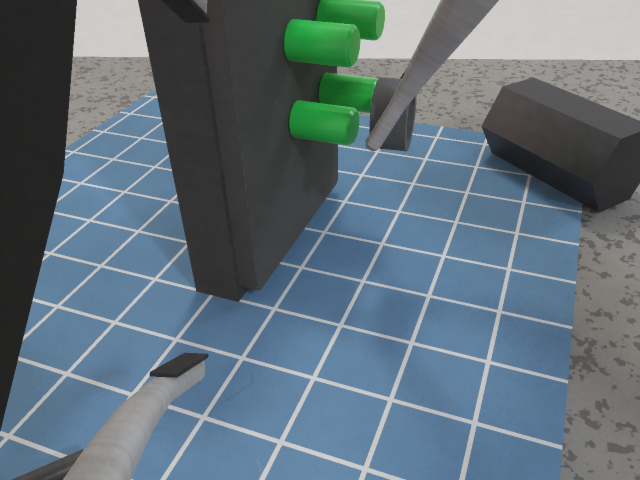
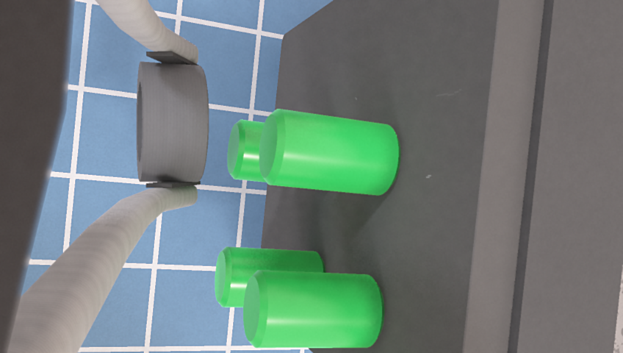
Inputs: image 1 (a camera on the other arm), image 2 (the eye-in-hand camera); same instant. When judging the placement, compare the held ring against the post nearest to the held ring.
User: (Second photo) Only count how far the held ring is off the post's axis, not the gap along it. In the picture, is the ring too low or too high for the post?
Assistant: It's too high in the picture.
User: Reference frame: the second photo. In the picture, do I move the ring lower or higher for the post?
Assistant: Move it lower in the picture.
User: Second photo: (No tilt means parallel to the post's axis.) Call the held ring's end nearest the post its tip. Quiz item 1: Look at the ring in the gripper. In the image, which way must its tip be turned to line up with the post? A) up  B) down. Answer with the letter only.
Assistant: B
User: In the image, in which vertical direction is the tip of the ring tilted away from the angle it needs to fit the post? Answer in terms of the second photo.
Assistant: Up
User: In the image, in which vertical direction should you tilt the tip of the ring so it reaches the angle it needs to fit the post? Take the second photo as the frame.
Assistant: Down
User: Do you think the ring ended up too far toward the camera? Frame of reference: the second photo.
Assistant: Yes
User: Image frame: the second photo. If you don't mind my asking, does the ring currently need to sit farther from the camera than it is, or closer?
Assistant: farther
